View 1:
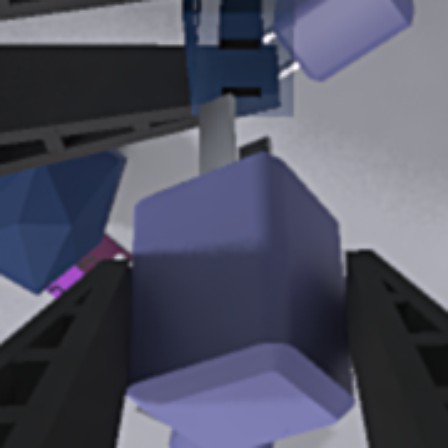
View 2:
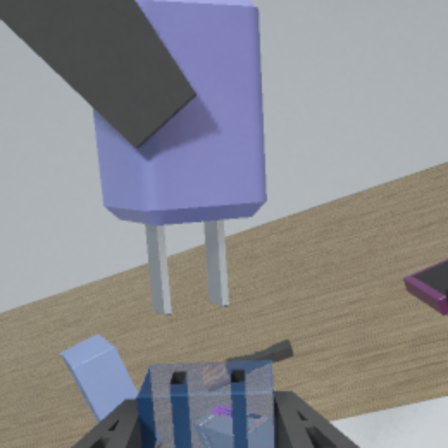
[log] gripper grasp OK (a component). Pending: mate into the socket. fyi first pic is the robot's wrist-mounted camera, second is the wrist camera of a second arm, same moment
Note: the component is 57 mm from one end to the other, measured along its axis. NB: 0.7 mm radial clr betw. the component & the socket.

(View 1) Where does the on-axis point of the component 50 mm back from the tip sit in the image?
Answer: [242, 375]
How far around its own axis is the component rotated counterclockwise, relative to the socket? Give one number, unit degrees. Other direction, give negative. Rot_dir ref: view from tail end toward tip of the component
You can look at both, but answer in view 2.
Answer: 29.1
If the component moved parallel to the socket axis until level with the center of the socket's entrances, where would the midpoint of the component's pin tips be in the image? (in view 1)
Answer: [239, 59]
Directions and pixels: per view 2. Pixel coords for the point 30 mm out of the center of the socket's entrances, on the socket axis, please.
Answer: [199, 234]
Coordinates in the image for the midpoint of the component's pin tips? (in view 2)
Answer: [191, 308]
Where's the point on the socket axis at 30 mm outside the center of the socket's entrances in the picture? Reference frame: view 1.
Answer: [233, 200]
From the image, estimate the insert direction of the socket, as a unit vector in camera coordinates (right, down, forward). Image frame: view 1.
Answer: [0.00, -0.84, 0.54]
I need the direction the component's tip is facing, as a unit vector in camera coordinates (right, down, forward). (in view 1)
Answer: [-0.06, -0.83, 0.55]
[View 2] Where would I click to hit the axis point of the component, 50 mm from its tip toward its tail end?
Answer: [170, 41]
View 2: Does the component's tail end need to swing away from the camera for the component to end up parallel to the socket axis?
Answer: No
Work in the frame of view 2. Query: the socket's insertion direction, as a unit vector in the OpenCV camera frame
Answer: [0.03, 0.93, 0.37]
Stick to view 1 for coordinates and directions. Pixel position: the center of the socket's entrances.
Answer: [240, 69]
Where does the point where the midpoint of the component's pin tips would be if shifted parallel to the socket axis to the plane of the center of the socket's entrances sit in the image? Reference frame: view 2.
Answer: [195, 377]
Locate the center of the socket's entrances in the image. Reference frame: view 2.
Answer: [207, 376]
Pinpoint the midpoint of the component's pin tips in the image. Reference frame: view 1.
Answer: [236, 122]
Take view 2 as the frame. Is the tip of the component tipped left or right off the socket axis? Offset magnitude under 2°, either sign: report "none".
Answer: none
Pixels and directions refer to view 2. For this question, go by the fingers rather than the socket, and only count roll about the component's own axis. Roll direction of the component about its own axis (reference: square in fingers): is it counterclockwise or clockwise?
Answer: Counterclockwise
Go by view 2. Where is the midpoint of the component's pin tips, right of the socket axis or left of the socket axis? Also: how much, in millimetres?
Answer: Left, 2.6 mm
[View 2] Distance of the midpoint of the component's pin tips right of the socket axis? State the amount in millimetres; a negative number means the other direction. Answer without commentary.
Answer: -2.6
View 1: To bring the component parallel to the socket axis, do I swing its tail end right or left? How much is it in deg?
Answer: Left, 3.4°
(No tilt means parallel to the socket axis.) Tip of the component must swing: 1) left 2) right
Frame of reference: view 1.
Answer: 2
